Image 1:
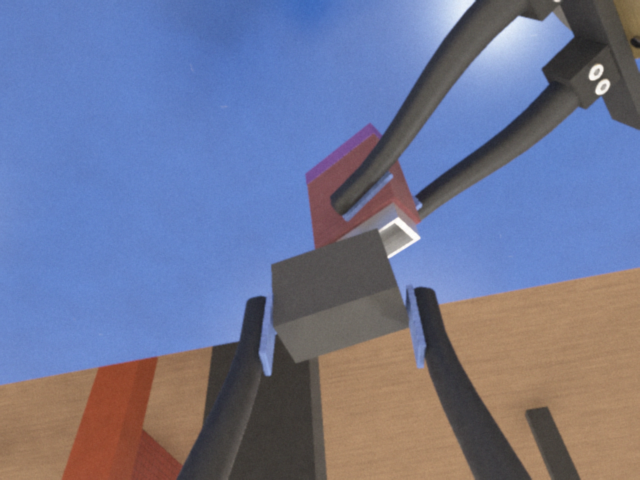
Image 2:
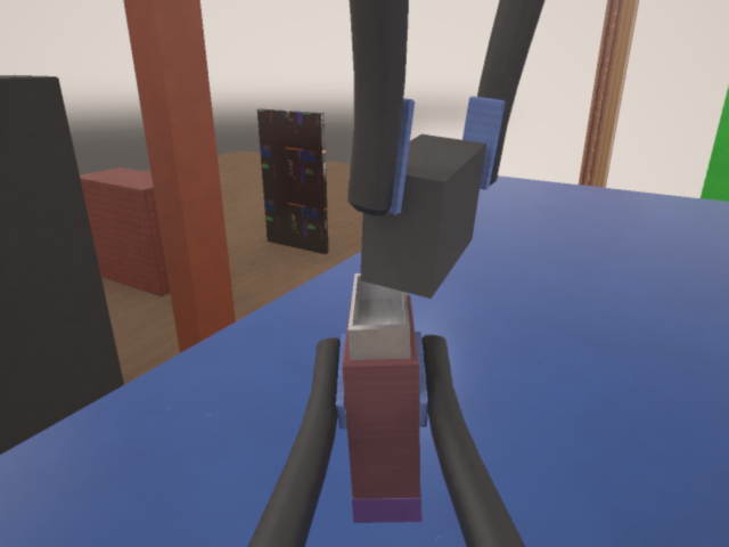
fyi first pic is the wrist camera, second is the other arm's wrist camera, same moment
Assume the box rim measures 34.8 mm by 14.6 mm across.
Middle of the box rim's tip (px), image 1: (371, 252)
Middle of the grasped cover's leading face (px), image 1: (332, 265)
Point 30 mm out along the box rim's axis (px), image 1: (387, 318)
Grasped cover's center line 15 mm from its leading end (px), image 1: (337, 294)
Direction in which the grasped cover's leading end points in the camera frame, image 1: [-0.11, -0.60, 0.79]
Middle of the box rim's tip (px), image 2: (379, 297)
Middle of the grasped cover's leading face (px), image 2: (420, 259)
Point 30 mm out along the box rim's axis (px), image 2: (374, 186)
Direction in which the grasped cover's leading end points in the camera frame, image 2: [-0.04, 0.88, 0.47]
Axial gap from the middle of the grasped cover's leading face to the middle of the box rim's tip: 6.5 mm
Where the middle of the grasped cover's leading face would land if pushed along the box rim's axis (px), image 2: (421, 280)
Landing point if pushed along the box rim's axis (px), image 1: (330, 251)

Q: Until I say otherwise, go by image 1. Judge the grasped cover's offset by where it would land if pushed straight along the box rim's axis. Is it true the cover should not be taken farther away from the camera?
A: No

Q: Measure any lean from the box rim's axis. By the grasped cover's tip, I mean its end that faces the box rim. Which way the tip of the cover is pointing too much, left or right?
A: It points too much to the left.

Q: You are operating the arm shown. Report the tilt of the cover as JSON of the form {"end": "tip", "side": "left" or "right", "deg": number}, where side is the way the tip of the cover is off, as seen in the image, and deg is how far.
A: {"end": "tip", "side": "left", "deg": 2.1}

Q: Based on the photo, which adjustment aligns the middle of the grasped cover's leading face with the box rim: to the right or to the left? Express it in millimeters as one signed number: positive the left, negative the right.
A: -15.0

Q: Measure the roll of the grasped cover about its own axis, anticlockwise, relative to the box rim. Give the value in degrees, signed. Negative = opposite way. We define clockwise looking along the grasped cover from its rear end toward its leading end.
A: -23.1

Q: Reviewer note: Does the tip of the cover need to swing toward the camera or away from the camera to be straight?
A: The tip needs to swing 7.5° toward the camera.

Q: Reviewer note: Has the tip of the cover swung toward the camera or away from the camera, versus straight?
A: The tip has swung 7.5° away from the camera.

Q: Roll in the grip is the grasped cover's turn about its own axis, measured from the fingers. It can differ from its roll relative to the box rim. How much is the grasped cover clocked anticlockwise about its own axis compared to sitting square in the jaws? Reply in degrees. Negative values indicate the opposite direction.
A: +14.4
